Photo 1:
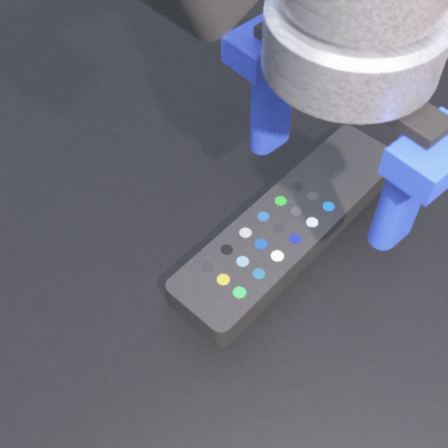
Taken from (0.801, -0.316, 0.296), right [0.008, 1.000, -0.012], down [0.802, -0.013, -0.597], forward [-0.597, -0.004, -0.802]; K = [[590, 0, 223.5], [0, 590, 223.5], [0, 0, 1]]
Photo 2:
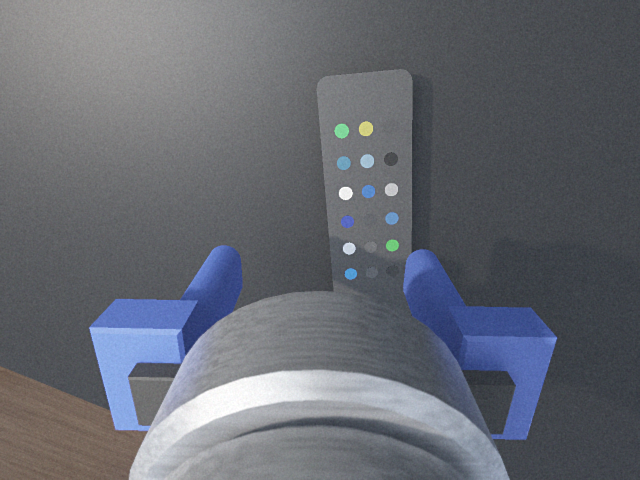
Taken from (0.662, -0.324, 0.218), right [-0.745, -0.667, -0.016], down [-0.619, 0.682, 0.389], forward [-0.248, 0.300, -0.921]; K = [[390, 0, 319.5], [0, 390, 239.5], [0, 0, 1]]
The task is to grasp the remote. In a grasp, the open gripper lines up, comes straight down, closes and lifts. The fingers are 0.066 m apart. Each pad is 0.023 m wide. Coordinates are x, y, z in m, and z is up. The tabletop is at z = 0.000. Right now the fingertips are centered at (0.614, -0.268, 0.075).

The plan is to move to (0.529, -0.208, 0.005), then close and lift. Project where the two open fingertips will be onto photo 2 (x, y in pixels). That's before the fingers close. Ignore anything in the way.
(309, 355) and (407, 357)

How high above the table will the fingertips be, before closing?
0.005 m

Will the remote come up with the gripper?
No.

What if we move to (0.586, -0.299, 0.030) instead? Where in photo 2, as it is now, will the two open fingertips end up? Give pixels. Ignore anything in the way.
(340, 221) and (470, 224)

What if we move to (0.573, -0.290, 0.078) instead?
(352, 297) and (512, 301)
